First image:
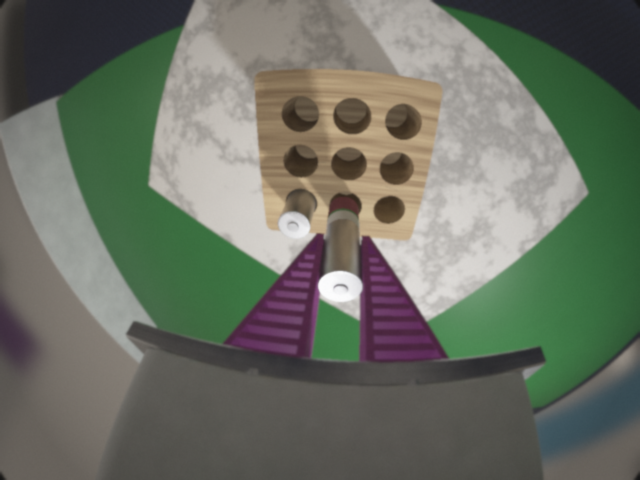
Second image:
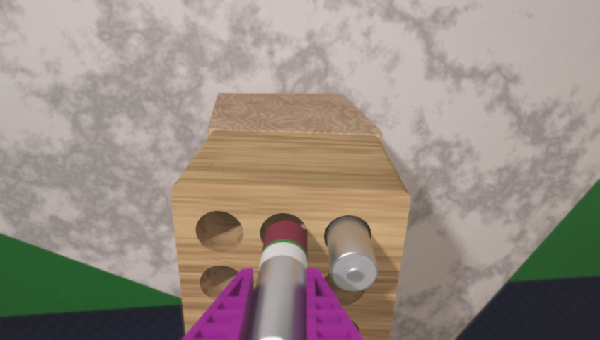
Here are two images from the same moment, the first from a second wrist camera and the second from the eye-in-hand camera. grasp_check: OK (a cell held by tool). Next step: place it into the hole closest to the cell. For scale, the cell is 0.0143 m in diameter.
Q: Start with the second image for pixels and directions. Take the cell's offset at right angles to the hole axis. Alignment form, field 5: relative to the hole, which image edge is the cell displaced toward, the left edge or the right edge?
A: Right edge
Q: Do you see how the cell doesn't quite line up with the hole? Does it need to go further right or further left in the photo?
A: It needs to go further left.
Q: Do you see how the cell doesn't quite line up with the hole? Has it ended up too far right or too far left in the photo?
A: It's ended up too far right.
